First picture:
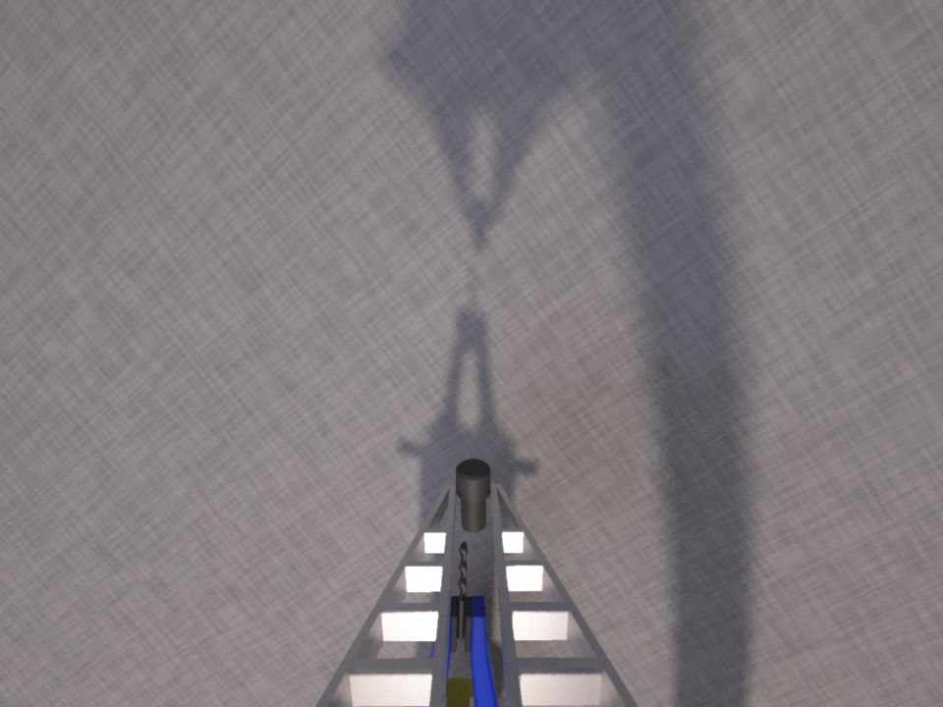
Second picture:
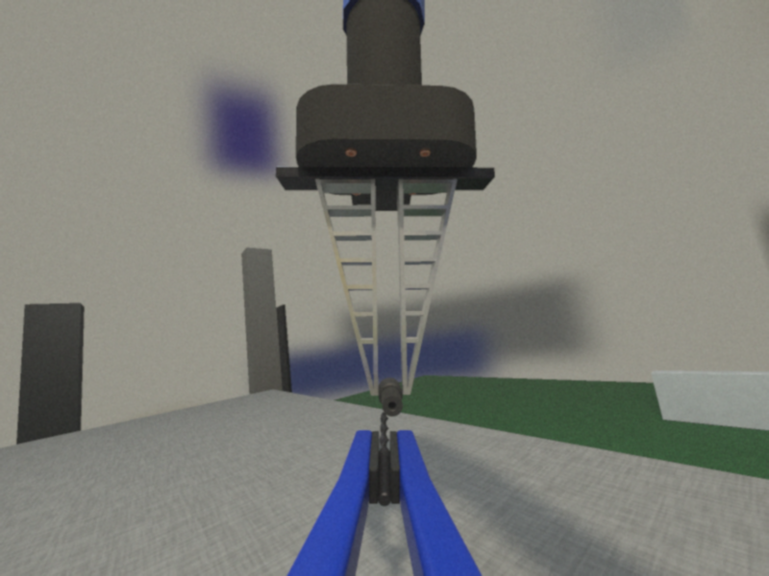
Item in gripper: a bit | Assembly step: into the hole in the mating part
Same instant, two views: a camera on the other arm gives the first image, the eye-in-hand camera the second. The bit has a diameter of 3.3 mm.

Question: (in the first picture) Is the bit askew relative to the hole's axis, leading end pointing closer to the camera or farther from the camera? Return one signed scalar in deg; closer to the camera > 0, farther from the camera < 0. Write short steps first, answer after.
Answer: Leading end at (463, 544)
30 mm back along its center line: (461, 603)
If it were straight, that would be at (464, 604)
The difference has a component of 1.2 px farther from the camera
At about 2.29 px/mm, that's 1.2 / 2.29 = 0.5 mm
Its tail end leans asin(0.5 / 30) = 1° that way, so its leading end points closer to the camera
=> 1
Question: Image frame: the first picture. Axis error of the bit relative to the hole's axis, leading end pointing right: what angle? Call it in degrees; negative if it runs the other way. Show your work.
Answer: Leading end at (463, 544)
30 mm back along its center line: (461, 603)
If it were straight, that would be at (464, 604)
The difference has a component of 3.1 px left
At about 2.52 px/mm, that's 3.1 / 2.52 = 1.2 mm
Its tail end leans asin(1.2 / 30) = 2° that way, so its leading end points right
=> 2
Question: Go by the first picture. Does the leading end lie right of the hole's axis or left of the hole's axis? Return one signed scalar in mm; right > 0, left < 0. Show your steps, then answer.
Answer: Leading end at (463, 544), hole at (473, 523)
Gap along the axis ≈ 9.7 mm
Pushed straight in, it lands at (462, 523)
Its miss has a component of 10.8 px left
Scale that way ≈ 2.74 px/mm
Offset = 10.8 / 2.74 = 3.9 mm
=> -3.9
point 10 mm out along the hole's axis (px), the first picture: (473, 545)
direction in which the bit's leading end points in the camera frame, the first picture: [0.03, -0.94, -0.34]
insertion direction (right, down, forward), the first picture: [-0.01, -0.95, -0.32]
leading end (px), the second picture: (384, 415)
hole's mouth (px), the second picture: (392, 406)
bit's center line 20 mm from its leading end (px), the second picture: (384, 440)
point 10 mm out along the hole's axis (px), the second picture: (394, 415)
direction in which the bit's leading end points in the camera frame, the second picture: [0.00, 0.00, 1.00]
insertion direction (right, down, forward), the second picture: [-0.04, 0.02, 1.00]
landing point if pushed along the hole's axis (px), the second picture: (383, 406)
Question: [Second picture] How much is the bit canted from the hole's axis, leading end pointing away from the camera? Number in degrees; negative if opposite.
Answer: -1
